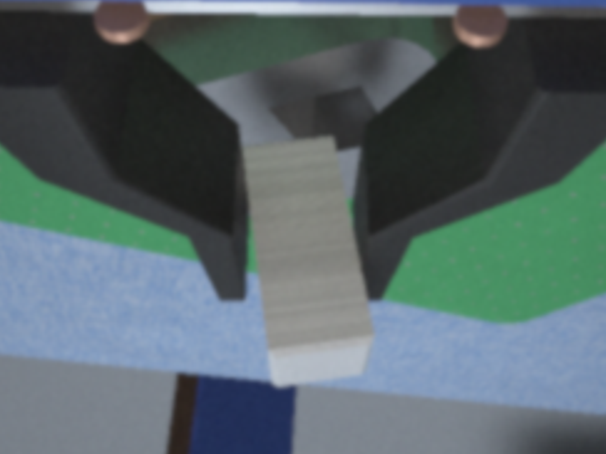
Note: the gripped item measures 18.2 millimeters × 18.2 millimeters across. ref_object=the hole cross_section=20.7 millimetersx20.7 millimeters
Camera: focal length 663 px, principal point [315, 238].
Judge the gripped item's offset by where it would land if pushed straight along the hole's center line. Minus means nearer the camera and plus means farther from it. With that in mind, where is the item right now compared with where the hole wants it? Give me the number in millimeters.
+3 mm
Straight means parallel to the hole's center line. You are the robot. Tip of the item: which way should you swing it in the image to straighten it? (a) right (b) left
a
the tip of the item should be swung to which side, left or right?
right
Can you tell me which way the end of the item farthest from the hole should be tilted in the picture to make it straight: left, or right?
Left
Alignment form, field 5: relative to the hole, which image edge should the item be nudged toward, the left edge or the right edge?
Right edge
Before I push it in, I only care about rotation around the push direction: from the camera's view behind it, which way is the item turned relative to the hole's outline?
Clockwise
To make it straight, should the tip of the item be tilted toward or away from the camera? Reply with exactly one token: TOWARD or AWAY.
TOWARD
